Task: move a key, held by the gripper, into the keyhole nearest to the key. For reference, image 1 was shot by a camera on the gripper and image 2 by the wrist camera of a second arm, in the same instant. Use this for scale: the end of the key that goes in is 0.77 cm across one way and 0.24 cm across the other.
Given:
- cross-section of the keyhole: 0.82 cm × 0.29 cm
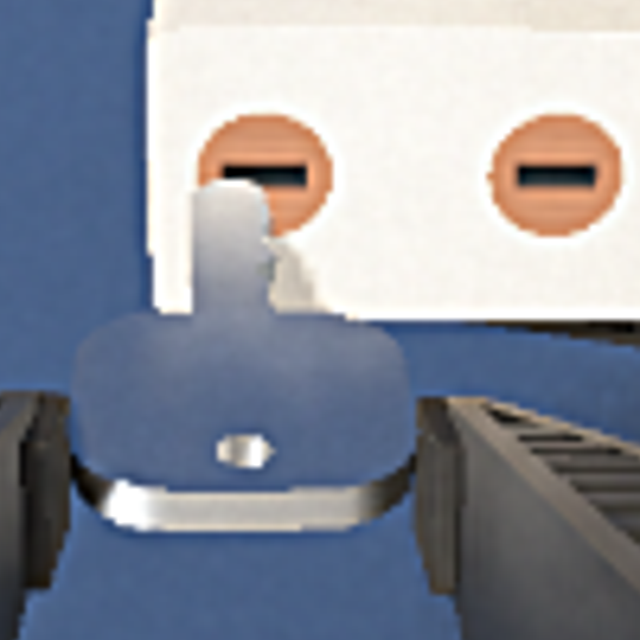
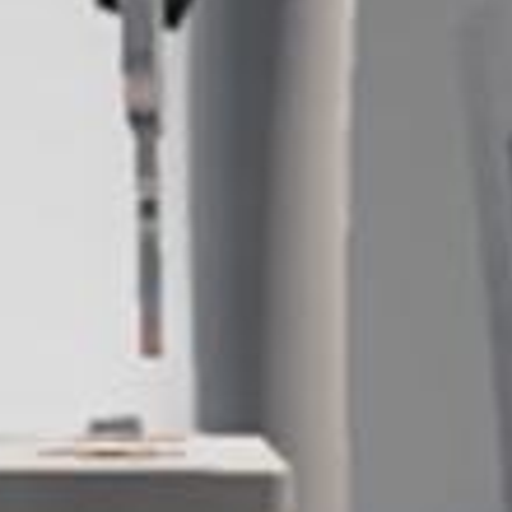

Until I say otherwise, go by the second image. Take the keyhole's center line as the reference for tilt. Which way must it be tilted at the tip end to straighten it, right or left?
left

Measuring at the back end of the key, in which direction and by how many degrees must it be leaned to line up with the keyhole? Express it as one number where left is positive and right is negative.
-2°

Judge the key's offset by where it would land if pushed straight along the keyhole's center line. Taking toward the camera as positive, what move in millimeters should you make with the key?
3 mm

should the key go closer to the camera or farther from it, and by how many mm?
closer to the camera, 3 mm

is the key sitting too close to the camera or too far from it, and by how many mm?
too far from the camera, 3 mm

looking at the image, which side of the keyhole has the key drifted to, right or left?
right

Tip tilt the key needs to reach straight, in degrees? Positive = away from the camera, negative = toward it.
-2°
